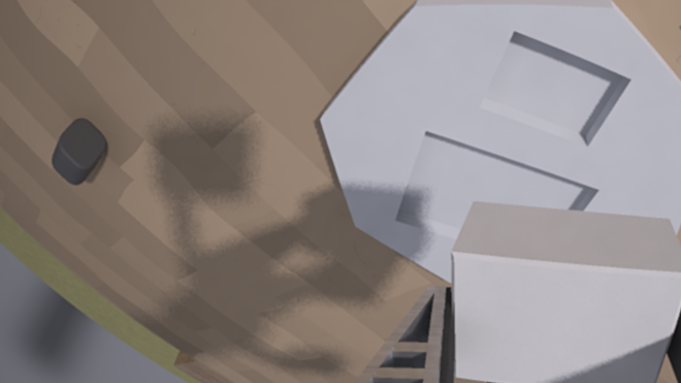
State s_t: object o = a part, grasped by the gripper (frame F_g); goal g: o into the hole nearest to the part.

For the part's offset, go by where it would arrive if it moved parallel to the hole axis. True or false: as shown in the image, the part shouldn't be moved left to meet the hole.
False
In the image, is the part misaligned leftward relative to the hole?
No
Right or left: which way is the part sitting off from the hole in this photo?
right
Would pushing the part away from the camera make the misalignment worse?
No
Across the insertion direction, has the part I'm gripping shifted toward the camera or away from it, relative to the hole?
It has shifted toward the camera.
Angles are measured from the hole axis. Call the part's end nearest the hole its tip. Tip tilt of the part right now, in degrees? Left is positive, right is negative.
-2°
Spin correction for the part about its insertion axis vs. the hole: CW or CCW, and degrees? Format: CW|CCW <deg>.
CW 21
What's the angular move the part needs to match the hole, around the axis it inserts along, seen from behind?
21 degrees clockwise
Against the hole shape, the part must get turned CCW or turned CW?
CW
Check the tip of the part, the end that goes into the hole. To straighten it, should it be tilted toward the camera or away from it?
Toward the camera
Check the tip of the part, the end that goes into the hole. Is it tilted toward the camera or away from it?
Away from it
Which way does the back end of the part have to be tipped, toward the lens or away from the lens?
Away from the lens
